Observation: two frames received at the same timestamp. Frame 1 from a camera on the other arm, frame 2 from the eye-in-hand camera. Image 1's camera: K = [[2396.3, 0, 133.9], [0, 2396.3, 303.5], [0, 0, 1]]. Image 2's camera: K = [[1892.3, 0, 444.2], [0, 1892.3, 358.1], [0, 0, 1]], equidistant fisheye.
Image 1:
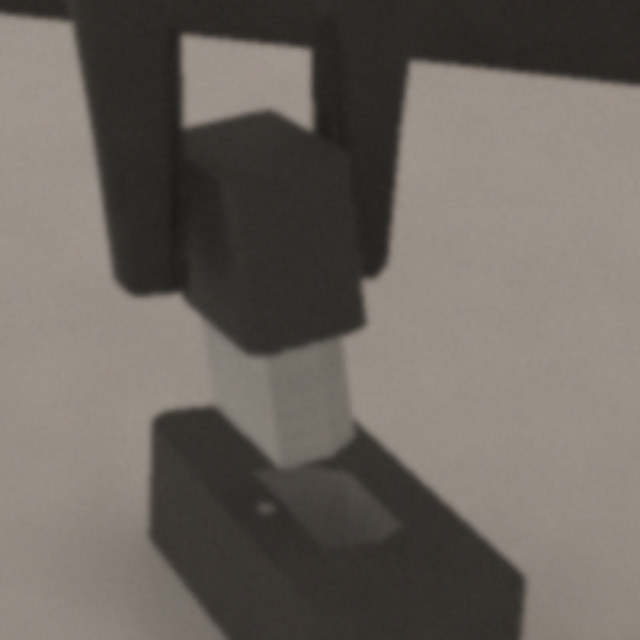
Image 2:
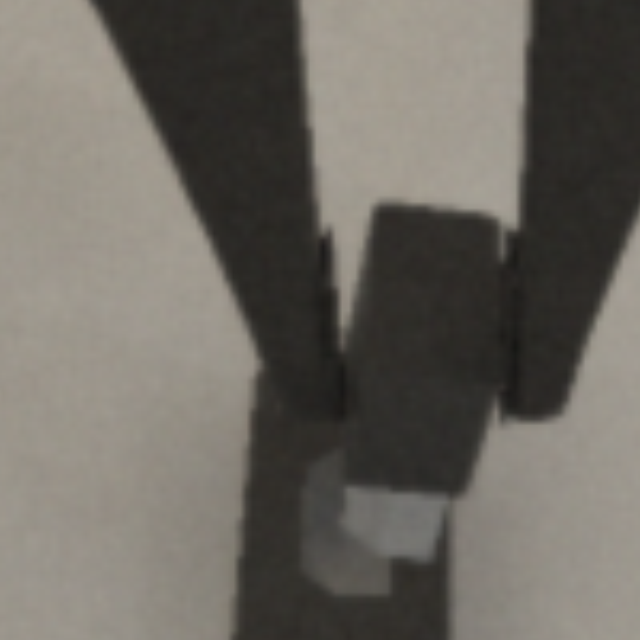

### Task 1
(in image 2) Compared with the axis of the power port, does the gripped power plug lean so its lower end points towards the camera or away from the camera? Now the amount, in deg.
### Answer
Away, 3 degrees
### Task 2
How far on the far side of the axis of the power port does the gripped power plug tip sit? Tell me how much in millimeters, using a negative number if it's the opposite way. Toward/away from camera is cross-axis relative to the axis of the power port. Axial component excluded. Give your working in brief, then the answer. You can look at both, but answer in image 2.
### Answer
Image 2: lower end at (388, 479), power port at (347, 518)
Image 1: lower end at (288, 426), power port at (331, 503)
Let g be the gap along the axis, d the offset away from image 2's camera, and s the offset to the right in image 2
s ≈ 5.3 mm
In image 2 it looks 4.4 mm out along the axis: 0.61 g + 0.79 d - 0.01 s = 4.4
In image 1 it looks 8.8 mm out along the axis: 0.92 g - 0.35 d - 0.18 s = 8.8
Solving: g = 9.9 mm, d = -2.0 mm
Final answer: -2.0
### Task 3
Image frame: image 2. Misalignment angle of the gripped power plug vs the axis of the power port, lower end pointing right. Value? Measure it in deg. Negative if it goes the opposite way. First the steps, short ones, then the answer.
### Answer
Lower end at (388, 479)
30 mm back along its center line: (428, 321)
If it were straight, that would be at (382, 311)
The difference has a component of 45.5 px right
At about 8.95 px/mm, that's 45.5 / 8.95 = 5.1 mm
Its rear end leans asin(5.1 / 30) = 10° that way, so its lower end points left
Final answer: -10
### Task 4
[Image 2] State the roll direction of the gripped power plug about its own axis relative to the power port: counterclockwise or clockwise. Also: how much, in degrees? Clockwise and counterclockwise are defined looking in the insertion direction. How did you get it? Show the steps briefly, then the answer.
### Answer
Across its lower end, its midline runs from (345, 475) to (430, 484)
Matched to the power port, that would run from (345, 475) to (430, 484)
So it's rolled about 0°
Final answer: 0 degrees
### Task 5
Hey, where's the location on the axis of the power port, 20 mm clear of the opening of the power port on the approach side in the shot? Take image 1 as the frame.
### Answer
(339, 347)
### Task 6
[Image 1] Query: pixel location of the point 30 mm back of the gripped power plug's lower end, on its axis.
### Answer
(254, 188)
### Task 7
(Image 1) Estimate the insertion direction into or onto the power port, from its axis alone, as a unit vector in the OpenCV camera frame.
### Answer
[-0.02, 0.95, 0.32]
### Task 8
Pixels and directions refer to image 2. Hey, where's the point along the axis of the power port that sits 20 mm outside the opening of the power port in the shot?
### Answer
(341, 416)
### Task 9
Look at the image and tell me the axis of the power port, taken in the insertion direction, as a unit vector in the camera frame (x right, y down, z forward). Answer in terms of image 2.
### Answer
[0.00, 0.68, 0.74]
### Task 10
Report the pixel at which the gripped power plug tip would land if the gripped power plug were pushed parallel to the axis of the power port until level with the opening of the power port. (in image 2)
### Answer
(389, 528)
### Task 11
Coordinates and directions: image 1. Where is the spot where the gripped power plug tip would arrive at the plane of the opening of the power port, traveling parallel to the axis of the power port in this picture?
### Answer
(284, 502)
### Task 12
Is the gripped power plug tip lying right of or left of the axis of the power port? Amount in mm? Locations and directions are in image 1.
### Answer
Left, 5.6 mm
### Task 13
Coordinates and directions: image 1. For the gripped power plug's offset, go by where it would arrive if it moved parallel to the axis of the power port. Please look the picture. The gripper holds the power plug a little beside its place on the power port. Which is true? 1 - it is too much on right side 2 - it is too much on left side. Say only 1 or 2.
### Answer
2
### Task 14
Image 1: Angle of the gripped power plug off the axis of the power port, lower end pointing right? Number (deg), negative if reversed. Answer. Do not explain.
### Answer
10
